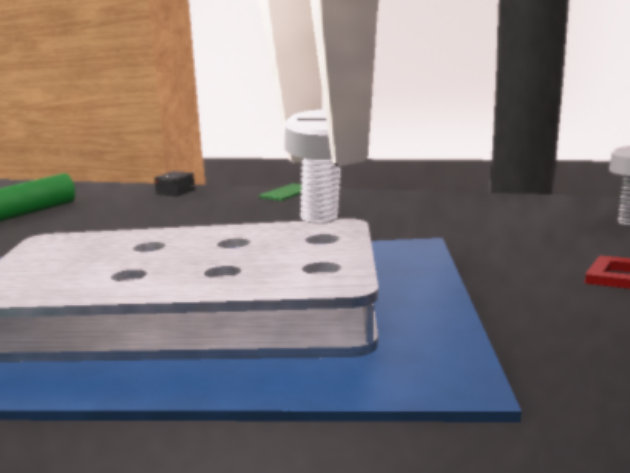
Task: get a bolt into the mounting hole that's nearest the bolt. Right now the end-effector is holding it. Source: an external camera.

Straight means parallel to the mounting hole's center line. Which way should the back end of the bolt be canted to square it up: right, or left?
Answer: It should be canted left.
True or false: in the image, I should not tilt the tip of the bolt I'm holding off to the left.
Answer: True
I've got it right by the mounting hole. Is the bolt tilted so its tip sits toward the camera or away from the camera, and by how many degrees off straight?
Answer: Tip away from the camera, 8°
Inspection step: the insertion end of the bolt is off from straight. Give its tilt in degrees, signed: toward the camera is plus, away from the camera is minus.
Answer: -8°
